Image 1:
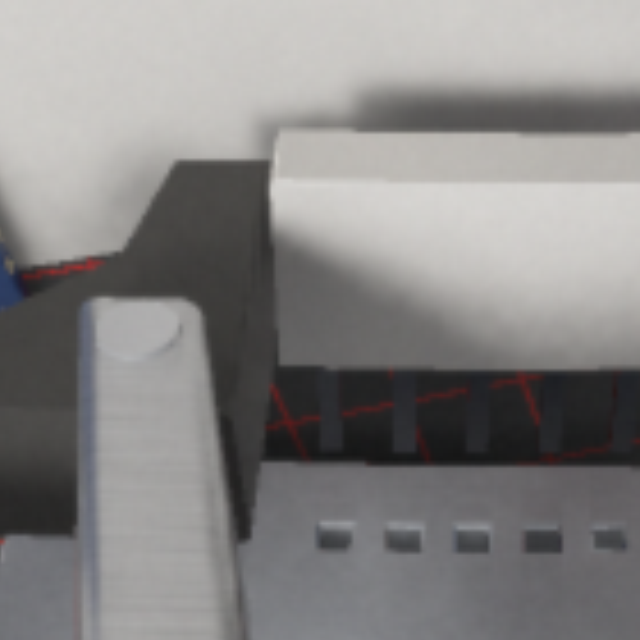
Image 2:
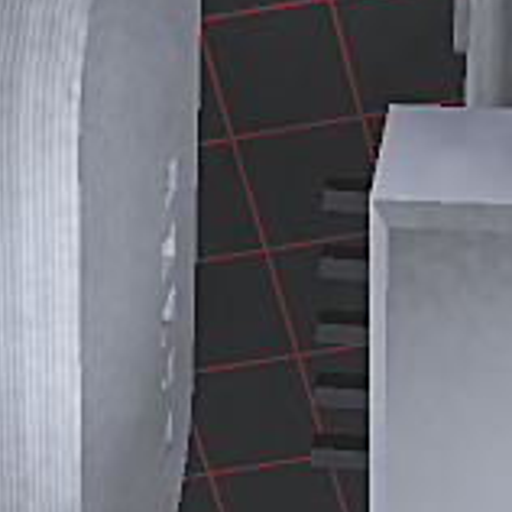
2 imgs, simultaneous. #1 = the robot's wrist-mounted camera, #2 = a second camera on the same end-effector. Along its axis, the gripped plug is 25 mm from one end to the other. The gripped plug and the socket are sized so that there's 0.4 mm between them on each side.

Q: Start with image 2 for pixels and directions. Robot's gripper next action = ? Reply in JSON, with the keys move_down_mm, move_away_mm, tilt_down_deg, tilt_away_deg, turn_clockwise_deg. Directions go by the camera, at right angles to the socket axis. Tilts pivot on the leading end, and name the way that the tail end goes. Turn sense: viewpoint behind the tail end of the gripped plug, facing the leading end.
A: {"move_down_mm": 0.2, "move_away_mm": -0.2, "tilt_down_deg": 0, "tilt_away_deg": 0, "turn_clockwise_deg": 0}
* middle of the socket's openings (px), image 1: (472, 538)
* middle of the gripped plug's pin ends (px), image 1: (476, 445)
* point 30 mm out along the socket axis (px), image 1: (485, 227)
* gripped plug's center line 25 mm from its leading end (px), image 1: (486, 162)
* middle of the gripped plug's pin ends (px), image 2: (318, 325)
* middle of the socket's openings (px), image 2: (168, 315)
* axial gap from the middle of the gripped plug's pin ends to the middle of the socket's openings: 10 mm
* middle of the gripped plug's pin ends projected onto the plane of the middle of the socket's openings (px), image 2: (169, 313)
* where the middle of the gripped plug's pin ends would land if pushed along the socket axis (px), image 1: (472, 535)
